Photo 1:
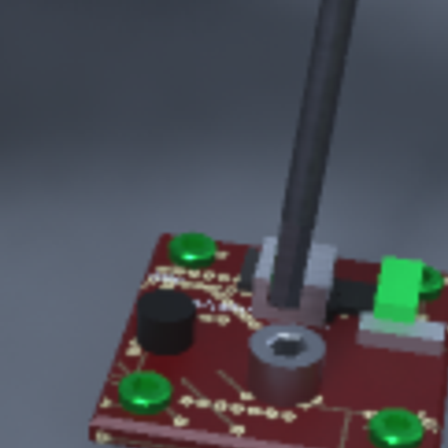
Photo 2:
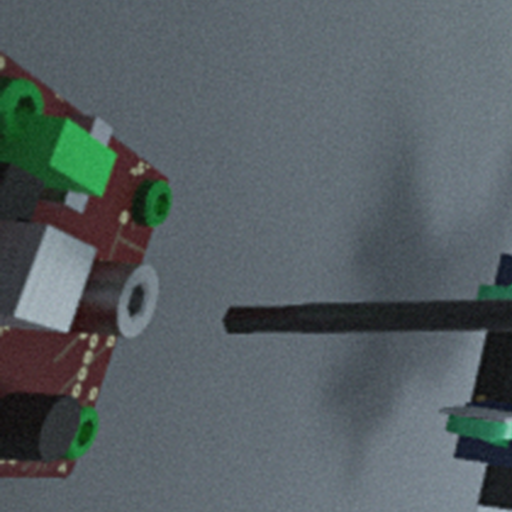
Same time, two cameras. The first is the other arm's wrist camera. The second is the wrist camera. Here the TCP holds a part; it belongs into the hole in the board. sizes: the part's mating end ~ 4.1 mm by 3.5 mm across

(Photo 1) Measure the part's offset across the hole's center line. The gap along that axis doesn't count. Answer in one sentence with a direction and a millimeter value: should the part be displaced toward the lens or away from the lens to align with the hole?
It should be displaced 4.7 mm away from the lens.
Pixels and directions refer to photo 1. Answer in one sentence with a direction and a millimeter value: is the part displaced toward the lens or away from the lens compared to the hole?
It is displaced 4.7 mm toward the lens.
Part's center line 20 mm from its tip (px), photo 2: (379, 317)
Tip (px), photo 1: (282, 306)
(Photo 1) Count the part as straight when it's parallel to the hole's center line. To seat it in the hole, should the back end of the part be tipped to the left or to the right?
left
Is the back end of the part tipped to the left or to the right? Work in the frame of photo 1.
right
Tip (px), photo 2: (232, 319)
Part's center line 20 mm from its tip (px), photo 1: (314, 135)
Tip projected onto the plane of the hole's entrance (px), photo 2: (154, 312)
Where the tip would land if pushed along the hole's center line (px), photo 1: (276, 367)
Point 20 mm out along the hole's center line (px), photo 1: (301, 202)
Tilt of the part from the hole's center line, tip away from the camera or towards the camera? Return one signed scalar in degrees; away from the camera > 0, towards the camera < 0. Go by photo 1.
-21
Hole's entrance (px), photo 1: (287, 345)
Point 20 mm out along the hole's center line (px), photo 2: (319, 318)
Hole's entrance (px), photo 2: (138, 301)
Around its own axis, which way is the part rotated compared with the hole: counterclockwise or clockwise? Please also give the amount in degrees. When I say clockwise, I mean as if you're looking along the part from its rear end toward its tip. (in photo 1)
Hard to tell from this view: somewhere between 40° clockwise and 4° clockwise. I'd look again from closer, or from another side.
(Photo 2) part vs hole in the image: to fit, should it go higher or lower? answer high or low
high
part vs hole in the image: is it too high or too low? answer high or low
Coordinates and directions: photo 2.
low
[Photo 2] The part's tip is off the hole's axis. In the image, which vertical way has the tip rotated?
Down
